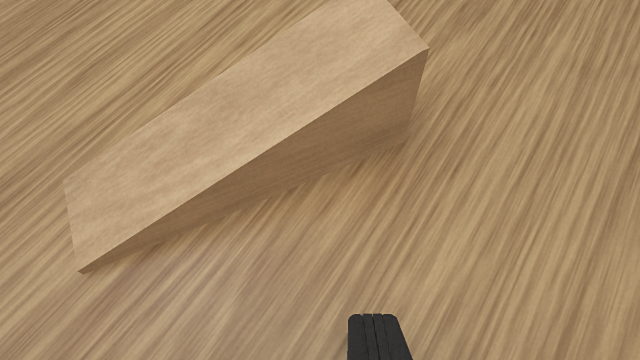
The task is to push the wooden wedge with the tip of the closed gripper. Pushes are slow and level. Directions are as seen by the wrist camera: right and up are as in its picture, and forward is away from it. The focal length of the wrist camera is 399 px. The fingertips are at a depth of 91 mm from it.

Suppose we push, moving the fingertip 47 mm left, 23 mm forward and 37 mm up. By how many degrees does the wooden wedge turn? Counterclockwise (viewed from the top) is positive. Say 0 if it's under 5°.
-19

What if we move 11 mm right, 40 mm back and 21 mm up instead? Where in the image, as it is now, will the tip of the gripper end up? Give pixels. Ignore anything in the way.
[500, 269]
